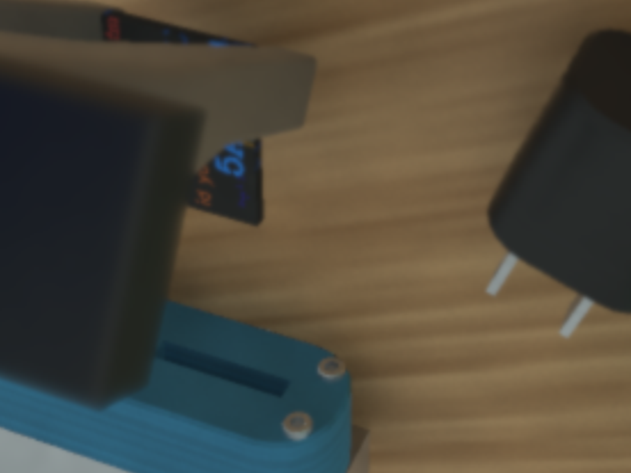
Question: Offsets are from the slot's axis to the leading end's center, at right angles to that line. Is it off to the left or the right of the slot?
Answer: left
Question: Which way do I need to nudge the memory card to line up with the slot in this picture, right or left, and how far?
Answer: Right, 2.7 mm
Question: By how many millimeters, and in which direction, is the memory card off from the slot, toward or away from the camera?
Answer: 4.2 mm toward the camera
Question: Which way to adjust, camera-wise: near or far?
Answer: Far.
